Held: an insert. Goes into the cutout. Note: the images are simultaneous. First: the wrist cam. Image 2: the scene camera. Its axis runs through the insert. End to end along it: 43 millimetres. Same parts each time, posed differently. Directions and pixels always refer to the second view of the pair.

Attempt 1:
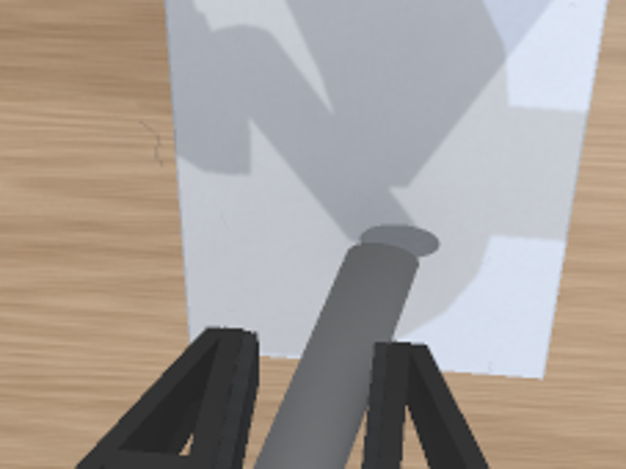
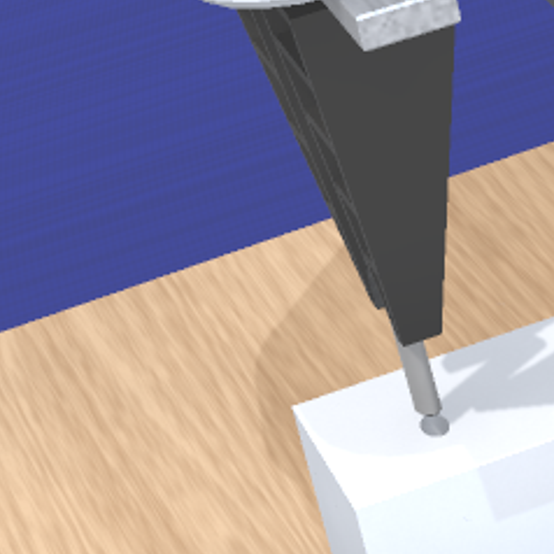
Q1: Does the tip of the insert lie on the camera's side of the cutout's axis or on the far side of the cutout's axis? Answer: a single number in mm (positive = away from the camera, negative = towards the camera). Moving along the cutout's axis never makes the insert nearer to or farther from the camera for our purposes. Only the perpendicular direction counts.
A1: 1.6
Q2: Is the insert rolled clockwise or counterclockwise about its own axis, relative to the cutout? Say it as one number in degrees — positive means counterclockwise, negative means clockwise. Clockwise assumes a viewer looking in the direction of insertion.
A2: 7
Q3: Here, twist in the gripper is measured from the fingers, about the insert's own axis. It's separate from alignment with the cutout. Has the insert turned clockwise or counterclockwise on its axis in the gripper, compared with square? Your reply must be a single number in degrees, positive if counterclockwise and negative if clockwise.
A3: 7
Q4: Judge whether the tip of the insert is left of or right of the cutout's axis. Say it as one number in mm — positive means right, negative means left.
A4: -0.4
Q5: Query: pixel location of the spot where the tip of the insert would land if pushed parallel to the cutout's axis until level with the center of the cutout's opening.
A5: (431, 421)

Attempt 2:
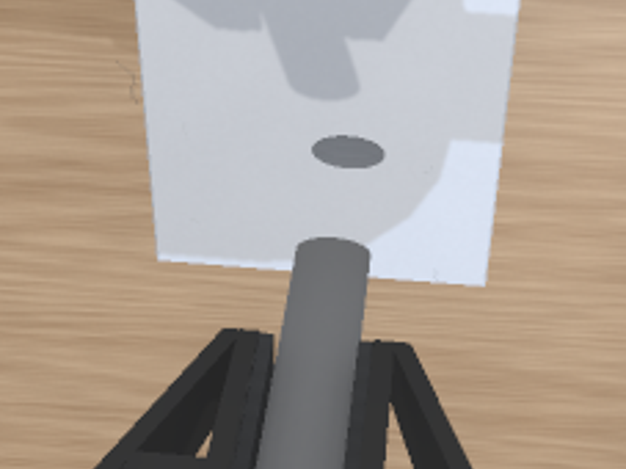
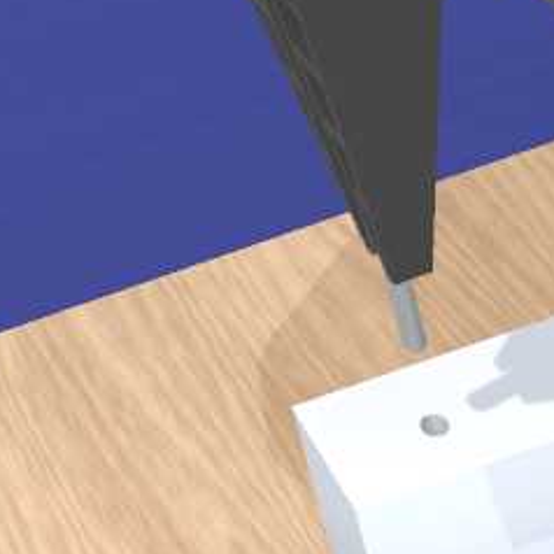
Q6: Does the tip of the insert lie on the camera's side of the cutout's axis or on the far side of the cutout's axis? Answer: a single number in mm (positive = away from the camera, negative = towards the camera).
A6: 0.0
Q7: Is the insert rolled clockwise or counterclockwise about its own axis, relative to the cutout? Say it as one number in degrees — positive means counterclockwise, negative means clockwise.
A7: 0
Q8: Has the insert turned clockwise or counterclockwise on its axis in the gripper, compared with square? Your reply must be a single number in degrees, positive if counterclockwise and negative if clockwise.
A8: 0
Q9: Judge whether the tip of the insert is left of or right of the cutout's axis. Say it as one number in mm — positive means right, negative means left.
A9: 0.0
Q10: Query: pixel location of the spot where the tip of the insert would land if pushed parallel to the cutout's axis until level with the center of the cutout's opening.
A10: (434, 425)

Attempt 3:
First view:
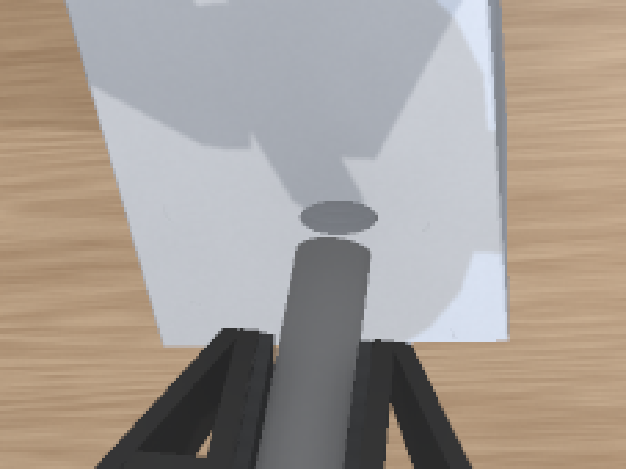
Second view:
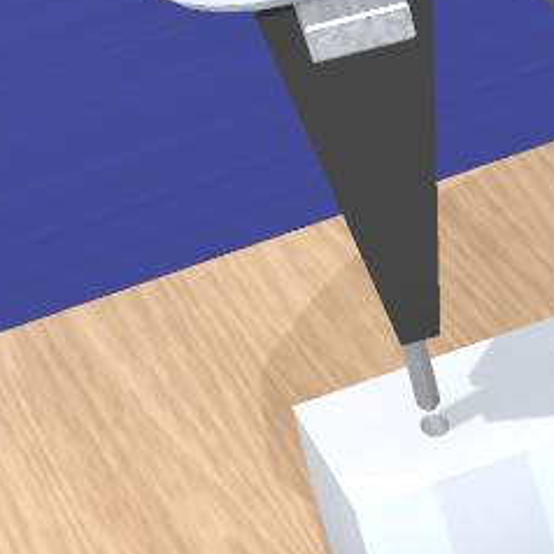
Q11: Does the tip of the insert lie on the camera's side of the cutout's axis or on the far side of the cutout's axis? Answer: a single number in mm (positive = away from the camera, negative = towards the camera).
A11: 0.0
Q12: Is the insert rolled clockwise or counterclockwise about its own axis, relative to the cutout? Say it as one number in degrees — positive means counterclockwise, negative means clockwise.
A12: -8
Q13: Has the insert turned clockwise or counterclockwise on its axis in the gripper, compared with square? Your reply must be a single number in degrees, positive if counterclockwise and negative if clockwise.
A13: 0
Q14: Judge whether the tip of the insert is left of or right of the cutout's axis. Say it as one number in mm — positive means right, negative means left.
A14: -0.1
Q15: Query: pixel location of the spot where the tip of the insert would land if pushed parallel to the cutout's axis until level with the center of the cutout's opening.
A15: (434, 425)

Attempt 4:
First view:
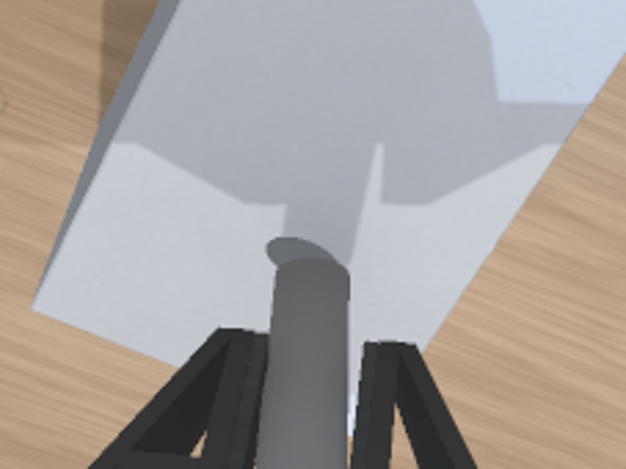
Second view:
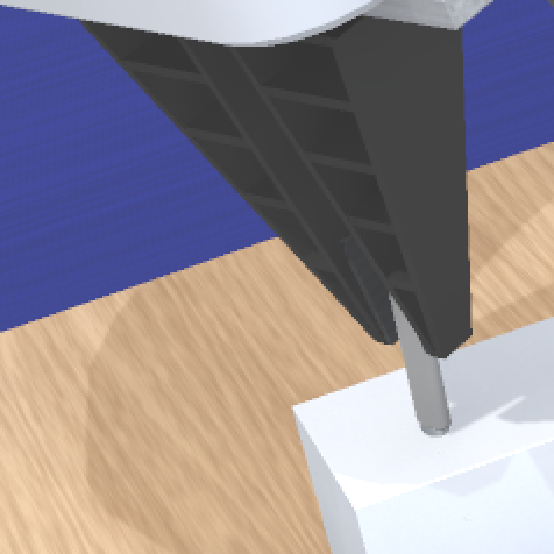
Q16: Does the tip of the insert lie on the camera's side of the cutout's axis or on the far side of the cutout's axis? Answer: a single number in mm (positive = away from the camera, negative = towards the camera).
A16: -1.4
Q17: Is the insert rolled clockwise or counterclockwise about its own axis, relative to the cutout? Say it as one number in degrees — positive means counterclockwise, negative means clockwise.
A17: 25
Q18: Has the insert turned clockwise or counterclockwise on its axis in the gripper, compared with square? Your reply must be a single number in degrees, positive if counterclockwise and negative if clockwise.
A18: 0
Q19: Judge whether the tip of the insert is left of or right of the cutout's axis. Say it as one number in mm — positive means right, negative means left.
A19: 0.1
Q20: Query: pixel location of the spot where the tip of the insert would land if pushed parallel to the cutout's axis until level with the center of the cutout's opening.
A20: (436, 429)
